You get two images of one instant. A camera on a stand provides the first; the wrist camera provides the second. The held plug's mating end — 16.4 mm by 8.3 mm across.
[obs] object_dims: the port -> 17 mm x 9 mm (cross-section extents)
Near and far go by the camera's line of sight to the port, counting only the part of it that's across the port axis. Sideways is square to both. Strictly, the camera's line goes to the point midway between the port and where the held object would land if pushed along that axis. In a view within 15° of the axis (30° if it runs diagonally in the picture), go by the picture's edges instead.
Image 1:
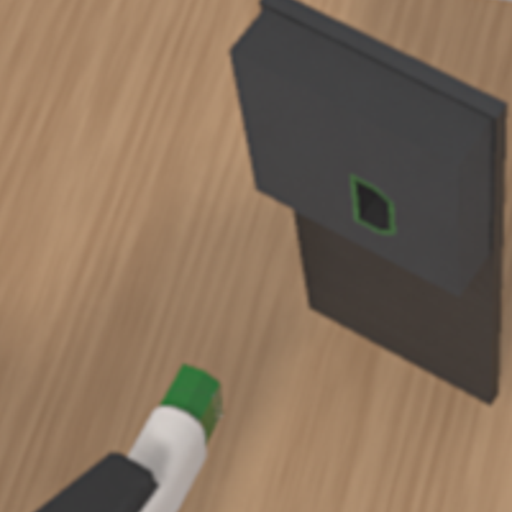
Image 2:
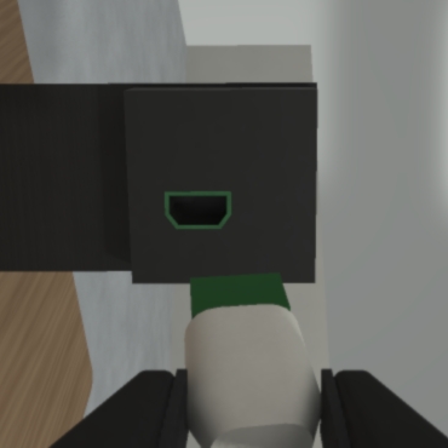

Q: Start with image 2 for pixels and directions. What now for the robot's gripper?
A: Swing the held plug's tail end 10° left and 9° towards the camera, pivoting on its leading end. Move the held plug 12.3 mm left and 3.8 mm away from the camera. Then slide it straight in.

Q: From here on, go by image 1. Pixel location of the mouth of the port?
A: [373, 208]

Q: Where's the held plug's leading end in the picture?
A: [204, 390]

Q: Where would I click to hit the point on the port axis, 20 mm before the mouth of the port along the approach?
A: [325, 273]

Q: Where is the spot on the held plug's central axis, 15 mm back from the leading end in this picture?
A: [172, 447]

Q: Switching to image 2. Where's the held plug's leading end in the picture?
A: [234, 294]

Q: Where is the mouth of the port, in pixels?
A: [198, 210]

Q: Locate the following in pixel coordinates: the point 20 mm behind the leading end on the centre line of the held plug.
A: [248, 369]

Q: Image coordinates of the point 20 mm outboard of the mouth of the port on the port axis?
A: [190, 230]

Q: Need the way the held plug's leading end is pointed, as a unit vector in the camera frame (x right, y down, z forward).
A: [-0.13, -0.35, 0.93]

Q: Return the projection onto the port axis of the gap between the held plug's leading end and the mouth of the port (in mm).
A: 62.5

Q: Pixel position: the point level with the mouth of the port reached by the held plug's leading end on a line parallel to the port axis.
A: [242, 207]

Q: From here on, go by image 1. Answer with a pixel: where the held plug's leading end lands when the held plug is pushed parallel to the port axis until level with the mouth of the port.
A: [367, 175]

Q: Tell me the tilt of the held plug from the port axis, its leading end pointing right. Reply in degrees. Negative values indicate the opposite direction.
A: -7

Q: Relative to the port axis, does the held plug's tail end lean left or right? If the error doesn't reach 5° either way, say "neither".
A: Right
